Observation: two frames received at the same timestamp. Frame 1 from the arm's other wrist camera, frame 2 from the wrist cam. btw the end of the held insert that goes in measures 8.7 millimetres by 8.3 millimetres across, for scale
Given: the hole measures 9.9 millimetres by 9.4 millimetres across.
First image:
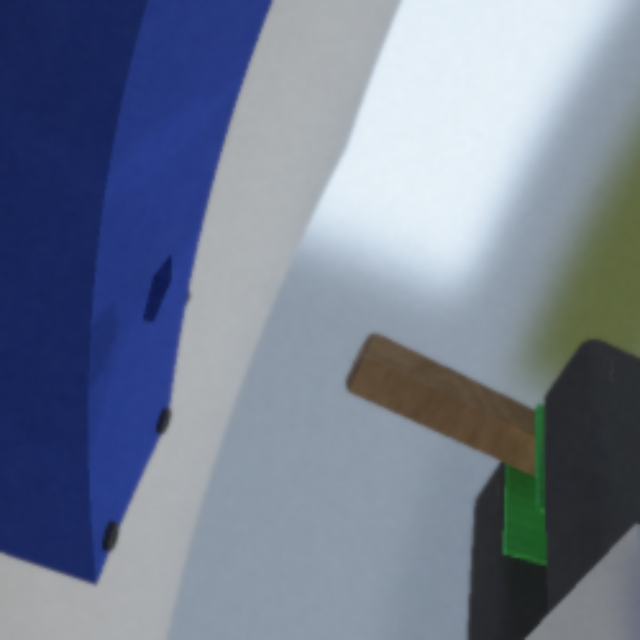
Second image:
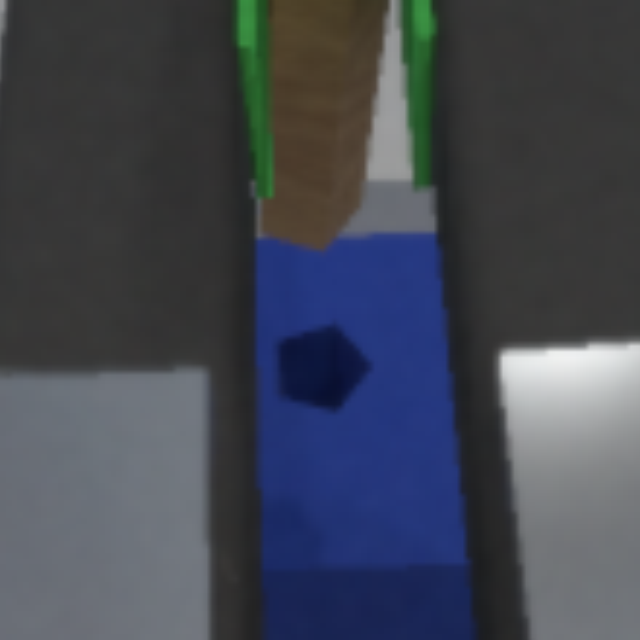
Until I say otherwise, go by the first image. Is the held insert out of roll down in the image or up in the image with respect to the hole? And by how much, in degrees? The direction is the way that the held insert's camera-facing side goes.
Down, 1.6°

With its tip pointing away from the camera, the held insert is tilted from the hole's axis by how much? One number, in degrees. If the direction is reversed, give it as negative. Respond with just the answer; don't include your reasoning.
-2.0
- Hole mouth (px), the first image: [158, 290]
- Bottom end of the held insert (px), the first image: [355, 362]
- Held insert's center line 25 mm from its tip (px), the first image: [517, 437]
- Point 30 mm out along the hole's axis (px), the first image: [365, 360]
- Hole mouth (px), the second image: [319, 367]
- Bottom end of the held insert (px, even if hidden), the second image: [304, 209]
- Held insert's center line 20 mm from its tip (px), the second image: [317, 59]
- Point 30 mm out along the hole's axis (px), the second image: [303, 191]
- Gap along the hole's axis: 28.8 mm
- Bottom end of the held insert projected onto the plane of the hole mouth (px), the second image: [320, 376]
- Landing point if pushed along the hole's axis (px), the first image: [155, 295]

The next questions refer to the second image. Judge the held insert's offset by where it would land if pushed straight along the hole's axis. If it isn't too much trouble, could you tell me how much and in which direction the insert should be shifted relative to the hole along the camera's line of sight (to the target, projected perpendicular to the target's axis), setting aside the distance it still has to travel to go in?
1.0 mm away from the camera

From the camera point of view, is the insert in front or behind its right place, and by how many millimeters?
In front, 1.0 mm

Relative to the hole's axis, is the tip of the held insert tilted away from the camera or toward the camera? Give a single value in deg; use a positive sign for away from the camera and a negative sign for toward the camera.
2.1

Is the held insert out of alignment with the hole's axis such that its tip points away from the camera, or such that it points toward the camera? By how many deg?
Away, 2.1°
